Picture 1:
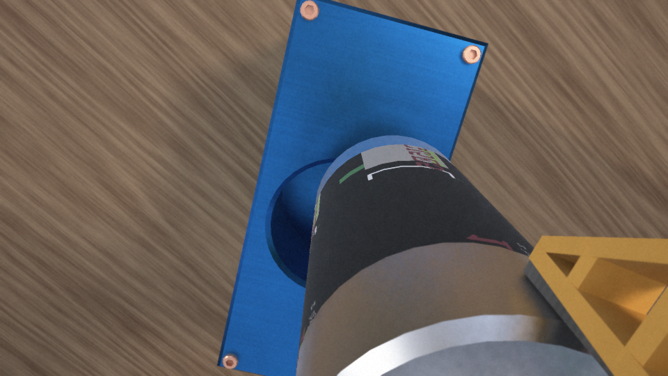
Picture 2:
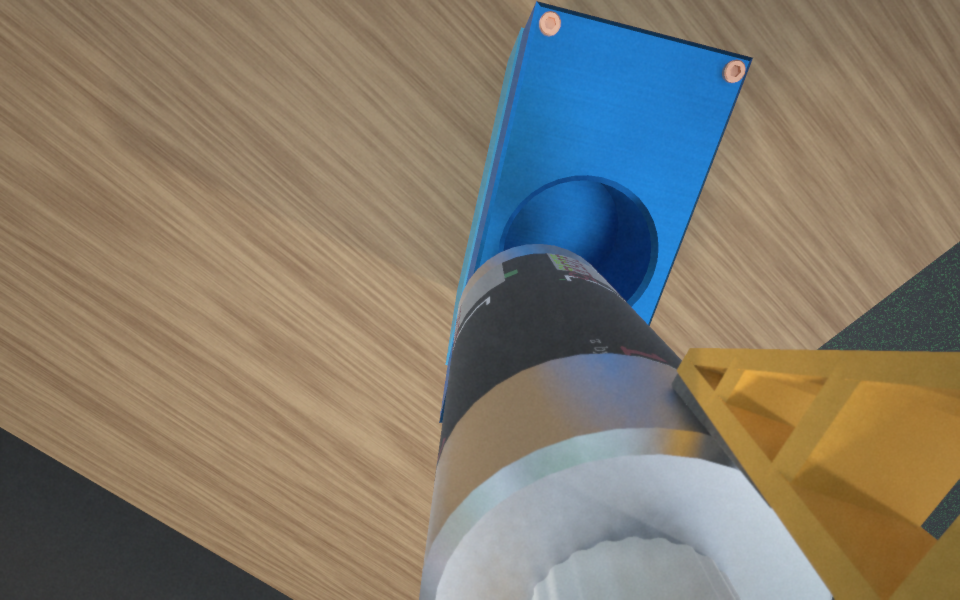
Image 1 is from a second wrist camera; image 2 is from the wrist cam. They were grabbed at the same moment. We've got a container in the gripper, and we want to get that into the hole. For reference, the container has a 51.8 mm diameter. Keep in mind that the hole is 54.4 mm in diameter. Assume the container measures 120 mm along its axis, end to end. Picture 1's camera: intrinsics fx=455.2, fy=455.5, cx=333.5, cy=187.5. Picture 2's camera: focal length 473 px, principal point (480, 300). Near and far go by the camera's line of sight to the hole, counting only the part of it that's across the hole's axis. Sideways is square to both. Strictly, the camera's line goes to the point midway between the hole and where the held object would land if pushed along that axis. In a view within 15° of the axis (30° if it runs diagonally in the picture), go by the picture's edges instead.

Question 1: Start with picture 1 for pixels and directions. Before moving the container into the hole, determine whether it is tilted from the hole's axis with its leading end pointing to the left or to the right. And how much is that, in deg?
Right, 1 degree

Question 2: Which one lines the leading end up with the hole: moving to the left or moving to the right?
Left

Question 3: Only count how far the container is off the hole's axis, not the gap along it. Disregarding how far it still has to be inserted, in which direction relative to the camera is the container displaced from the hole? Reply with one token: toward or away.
toward

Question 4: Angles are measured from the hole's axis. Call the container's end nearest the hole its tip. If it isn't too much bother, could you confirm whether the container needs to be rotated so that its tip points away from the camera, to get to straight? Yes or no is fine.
Yes

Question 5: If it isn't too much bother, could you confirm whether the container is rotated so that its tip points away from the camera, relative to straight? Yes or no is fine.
No
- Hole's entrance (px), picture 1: (337, 229)
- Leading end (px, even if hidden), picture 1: (389, 206)
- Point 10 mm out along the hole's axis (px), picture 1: (338, 238)
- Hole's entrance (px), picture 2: (577, 257)
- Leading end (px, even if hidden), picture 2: (533, 318)
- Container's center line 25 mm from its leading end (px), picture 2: (543, 347)
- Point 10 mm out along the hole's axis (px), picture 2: (583, 265)
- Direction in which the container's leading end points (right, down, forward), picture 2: [0.00, -0.31, 0.95]
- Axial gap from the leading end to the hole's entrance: 19 mm
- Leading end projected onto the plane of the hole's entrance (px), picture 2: (528, 298)
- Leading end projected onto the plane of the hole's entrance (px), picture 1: (382, 192)
